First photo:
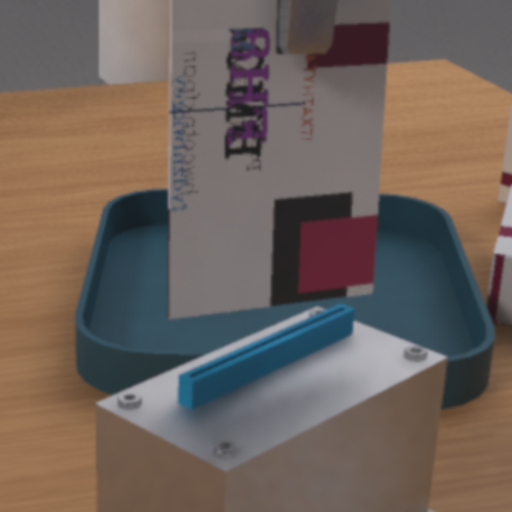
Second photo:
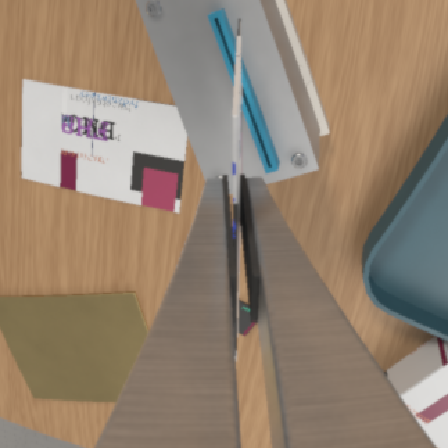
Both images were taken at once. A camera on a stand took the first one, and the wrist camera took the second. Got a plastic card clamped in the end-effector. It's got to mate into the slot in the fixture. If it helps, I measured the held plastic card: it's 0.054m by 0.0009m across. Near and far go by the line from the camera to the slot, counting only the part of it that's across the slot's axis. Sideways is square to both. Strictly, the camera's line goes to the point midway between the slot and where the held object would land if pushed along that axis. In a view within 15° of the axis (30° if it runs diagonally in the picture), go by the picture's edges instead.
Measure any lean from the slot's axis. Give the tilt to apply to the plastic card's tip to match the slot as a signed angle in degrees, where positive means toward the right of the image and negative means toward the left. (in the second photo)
+8°
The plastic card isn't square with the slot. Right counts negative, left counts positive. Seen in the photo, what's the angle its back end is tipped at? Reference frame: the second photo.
-8°
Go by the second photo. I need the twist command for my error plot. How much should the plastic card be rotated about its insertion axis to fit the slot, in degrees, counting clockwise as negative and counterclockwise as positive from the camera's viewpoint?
20°
